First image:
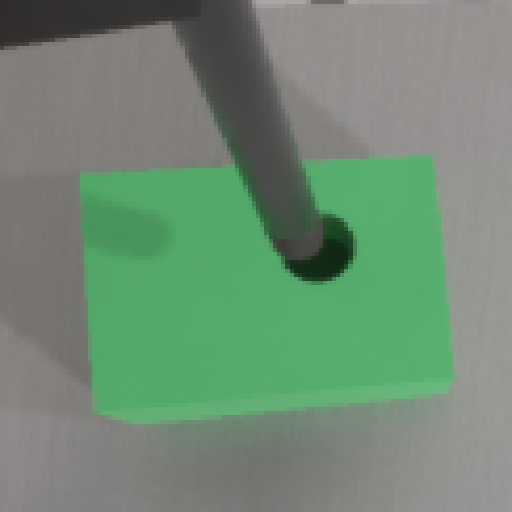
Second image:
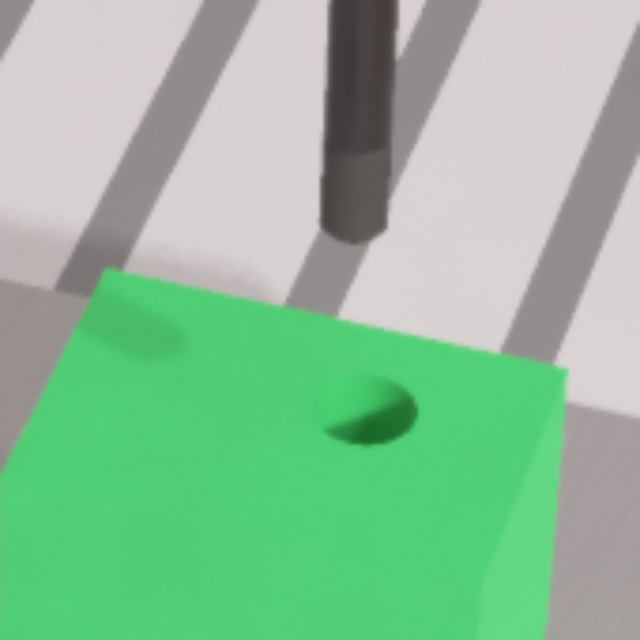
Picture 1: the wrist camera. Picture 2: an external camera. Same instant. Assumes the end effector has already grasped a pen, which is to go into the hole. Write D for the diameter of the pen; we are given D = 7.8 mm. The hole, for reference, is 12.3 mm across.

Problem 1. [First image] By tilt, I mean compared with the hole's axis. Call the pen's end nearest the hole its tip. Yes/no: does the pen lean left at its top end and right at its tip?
yes
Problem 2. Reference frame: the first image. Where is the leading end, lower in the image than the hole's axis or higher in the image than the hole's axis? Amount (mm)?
Lower, 3.3 mm
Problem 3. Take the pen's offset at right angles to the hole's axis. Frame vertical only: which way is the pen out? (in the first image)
Toward the bottom
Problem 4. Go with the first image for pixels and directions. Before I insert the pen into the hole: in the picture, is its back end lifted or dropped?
Lifted
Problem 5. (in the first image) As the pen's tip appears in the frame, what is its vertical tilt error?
Tip tilted down
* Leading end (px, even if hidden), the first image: (297, 236)
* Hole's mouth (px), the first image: (317, 247)
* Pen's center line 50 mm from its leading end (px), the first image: (255, 125)
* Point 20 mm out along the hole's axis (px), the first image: (311, 226)
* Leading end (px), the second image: (353, 229)
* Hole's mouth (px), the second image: (364, 410)
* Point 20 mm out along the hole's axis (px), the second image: (372, 277)
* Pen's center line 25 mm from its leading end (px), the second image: (362, 40)
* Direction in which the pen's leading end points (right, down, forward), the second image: [-0.07, 0.83, 0.55]
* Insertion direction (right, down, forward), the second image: [-0.07, 0.78, 0.63]
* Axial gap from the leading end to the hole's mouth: 28.9 mm
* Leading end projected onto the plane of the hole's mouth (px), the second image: (342, 423)
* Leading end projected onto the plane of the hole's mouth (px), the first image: (308, 266)
